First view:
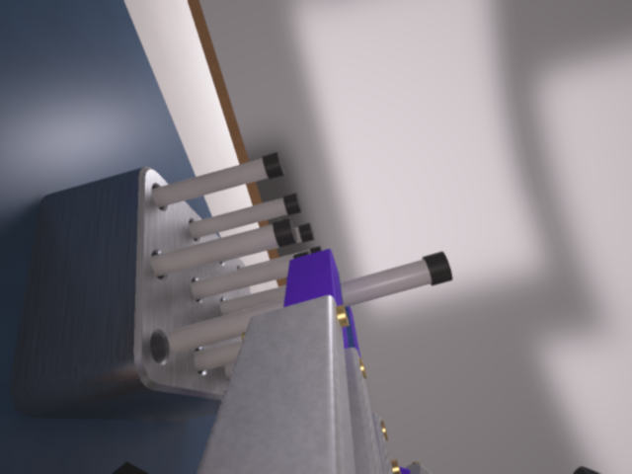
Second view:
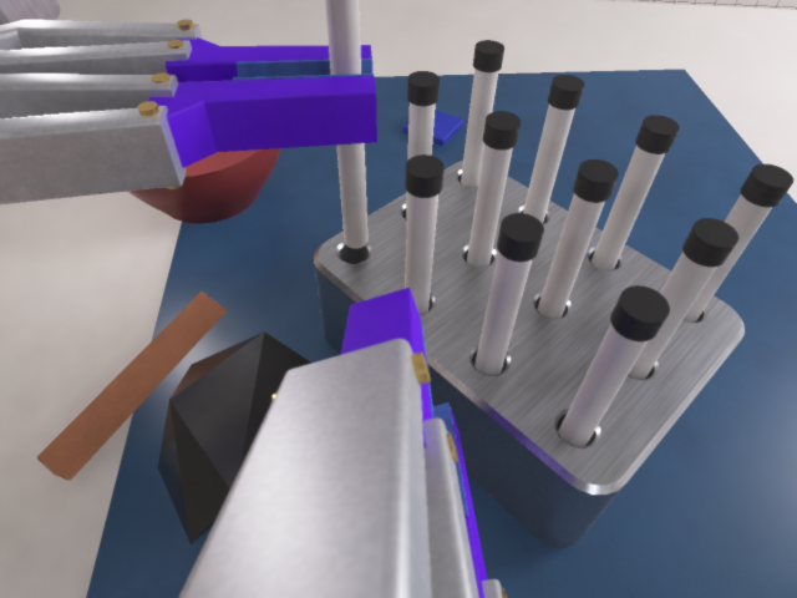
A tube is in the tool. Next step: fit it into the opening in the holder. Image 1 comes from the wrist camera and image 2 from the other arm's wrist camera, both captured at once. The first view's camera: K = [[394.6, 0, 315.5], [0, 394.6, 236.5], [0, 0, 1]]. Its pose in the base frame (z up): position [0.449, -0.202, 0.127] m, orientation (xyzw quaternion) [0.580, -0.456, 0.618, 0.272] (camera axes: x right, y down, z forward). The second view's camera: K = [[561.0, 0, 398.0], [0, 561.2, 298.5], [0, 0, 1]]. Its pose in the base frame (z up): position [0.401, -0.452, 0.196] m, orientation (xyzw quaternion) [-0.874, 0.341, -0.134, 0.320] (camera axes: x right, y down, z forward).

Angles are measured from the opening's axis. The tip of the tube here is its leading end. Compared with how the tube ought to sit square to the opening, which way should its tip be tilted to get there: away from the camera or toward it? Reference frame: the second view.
Away from the camera

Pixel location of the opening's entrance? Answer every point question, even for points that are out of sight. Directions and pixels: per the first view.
[160, 347]

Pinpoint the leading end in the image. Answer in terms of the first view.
[174, 341]

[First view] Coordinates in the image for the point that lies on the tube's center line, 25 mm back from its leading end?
[238, 324]

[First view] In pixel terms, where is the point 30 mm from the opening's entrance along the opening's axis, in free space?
[239, 328]

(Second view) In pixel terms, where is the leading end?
[356, 241]

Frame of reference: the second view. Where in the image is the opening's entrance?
[353, 251]

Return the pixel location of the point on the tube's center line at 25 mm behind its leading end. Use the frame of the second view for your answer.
[352, 183]

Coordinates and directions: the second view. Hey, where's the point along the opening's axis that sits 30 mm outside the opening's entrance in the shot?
[349, 185]

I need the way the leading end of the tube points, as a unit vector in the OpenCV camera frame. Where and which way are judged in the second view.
[-0.01, 0.68, 0.73]

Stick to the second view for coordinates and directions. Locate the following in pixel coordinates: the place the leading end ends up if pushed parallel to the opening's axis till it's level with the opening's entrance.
[356, 251]

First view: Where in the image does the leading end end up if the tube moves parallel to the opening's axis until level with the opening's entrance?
[161, 345]
